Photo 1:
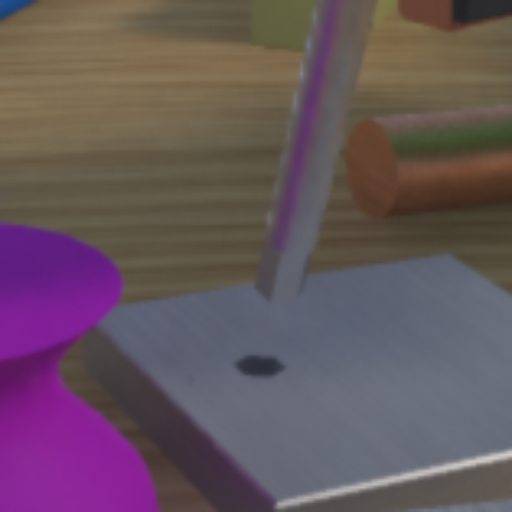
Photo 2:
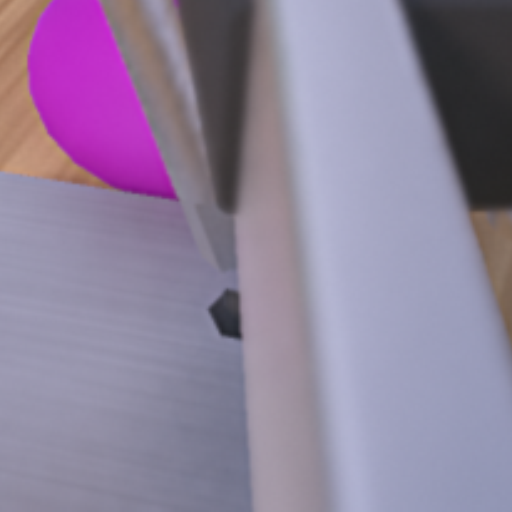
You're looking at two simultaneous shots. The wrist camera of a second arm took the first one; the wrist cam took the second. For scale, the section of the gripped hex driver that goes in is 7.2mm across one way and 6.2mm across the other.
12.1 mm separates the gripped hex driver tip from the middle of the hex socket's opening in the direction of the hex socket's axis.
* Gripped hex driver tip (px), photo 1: [278, 290]
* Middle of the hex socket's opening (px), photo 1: [259, 366]
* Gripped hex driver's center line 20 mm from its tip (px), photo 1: [304, 181]
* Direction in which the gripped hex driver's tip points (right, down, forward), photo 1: [-0.21, 0.56, 0.80]
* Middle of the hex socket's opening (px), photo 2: [240, 314]
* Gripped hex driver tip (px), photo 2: [234, 250]
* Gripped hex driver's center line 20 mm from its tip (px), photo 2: [177, 105]
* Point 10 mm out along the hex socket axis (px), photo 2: [245, 253]
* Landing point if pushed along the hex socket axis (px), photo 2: [228, 326]
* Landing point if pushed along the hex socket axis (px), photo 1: [275, 367]
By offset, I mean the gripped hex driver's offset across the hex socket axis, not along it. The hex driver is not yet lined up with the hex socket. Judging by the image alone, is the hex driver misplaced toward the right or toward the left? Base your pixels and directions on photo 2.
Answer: Toward the left
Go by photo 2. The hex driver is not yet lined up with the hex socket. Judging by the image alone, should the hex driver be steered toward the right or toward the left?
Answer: Toward the right
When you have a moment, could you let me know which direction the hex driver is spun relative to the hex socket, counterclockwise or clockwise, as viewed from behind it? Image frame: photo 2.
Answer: Counterclockwise
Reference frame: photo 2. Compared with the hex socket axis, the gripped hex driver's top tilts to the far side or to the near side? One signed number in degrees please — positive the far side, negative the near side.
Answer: 3
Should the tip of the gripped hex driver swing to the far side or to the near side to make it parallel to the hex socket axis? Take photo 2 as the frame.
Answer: Far side
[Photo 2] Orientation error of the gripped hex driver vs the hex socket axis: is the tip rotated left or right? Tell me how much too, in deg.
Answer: 21 degrees right
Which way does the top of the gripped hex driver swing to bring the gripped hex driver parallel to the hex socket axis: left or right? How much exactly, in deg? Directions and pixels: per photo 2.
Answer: 21 degrees right
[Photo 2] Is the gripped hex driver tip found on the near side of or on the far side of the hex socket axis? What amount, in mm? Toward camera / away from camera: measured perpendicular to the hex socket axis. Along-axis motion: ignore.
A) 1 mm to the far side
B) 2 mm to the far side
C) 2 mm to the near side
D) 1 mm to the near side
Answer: C
